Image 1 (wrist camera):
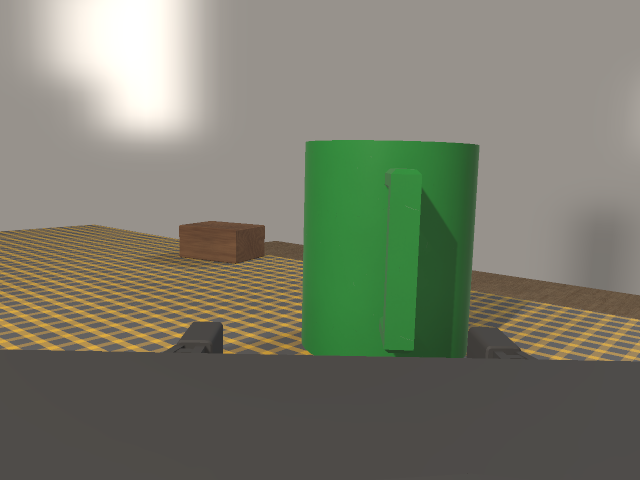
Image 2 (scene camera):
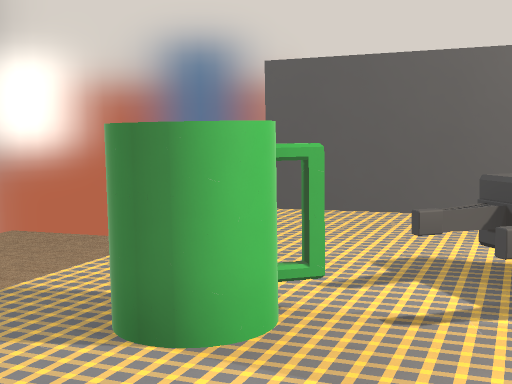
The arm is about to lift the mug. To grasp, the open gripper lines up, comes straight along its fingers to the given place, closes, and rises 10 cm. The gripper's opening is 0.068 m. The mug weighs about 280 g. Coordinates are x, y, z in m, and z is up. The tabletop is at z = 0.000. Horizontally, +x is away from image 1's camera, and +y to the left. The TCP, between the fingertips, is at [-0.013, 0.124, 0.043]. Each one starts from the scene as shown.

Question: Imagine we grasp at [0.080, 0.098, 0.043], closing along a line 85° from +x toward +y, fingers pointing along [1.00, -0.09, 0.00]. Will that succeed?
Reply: Yes

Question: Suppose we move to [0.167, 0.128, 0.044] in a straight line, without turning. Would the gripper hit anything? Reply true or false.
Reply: true

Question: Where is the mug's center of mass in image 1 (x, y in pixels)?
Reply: [387, 261]

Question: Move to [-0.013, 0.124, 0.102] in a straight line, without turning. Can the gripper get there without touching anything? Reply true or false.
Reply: true

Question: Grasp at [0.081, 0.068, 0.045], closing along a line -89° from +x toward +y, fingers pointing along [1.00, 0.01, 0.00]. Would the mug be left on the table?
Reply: Yes

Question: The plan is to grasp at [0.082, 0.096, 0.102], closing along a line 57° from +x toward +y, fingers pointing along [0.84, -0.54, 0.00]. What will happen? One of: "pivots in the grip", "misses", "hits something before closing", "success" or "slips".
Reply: hits something before closing

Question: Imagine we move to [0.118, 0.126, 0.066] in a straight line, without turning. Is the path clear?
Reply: No.
